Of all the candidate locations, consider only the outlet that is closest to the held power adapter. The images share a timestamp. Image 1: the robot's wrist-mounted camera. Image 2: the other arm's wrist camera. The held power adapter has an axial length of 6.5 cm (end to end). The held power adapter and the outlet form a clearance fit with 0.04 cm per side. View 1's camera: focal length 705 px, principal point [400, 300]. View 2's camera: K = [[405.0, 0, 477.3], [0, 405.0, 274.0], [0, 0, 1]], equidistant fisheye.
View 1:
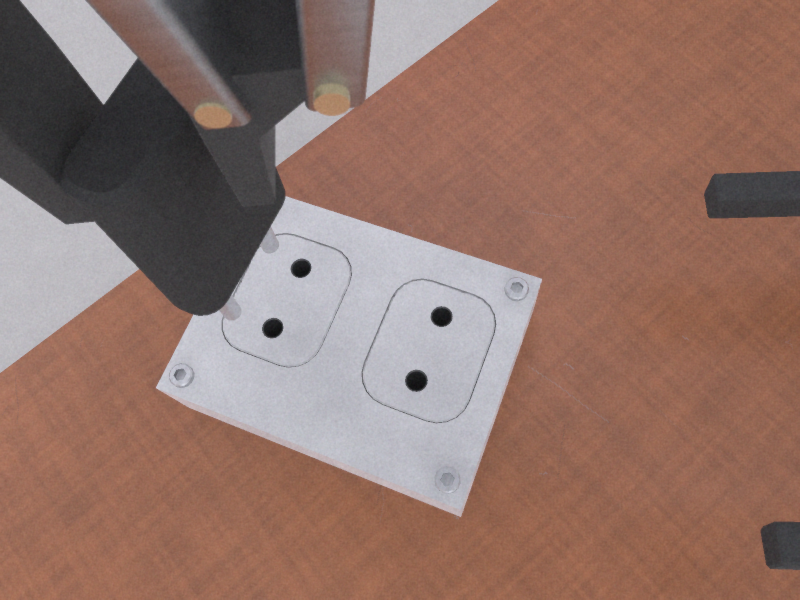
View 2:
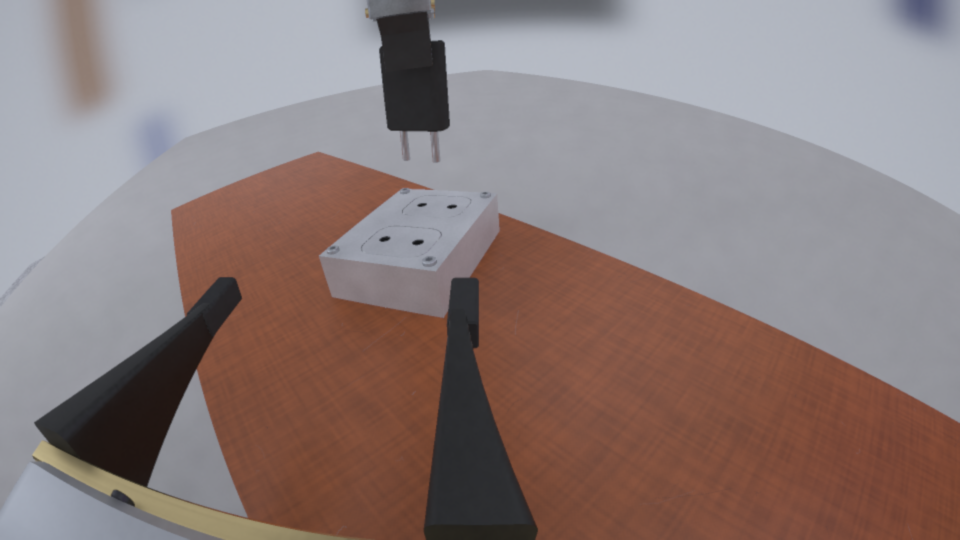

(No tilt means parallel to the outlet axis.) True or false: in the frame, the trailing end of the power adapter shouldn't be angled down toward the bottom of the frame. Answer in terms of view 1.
False

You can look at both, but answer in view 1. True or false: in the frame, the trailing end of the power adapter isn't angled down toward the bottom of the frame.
True

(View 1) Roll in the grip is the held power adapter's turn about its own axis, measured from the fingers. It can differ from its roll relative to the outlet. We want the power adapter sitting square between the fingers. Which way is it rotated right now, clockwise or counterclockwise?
Right now it's rotated clockwise, by 28°.

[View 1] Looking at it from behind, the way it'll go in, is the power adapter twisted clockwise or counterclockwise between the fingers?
clockwise

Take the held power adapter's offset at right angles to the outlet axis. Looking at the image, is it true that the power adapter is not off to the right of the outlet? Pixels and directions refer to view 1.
Yes

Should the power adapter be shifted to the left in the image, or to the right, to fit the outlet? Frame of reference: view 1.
It should be shifted to the right.

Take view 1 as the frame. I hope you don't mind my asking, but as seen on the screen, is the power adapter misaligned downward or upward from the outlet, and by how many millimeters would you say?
Downward, 5.4 mm

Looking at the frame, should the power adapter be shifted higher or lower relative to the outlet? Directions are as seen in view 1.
Higher

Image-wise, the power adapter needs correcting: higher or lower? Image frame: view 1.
Higher

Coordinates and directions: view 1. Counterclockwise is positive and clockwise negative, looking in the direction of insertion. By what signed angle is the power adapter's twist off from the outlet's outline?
-2°
